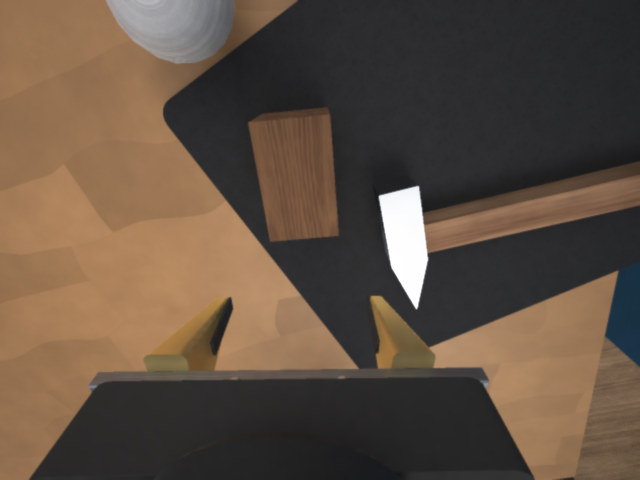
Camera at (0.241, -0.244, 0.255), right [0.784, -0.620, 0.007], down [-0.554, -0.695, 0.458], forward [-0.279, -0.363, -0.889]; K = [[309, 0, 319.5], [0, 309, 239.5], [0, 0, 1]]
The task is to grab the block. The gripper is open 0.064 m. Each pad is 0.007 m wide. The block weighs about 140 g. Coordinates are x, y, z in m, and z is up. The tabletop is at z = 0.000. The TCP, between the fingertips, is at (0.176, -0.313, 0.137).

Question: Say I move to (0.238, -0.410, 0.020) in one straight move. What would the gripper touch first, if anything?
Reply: The hammer

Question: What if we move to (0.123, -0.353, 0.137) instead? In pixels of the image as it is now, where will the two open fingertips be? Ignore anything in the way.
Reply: (218, 391) and (329, 390)

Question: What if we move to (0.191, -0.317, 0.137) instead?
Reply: (262, 291) and (398, 289)
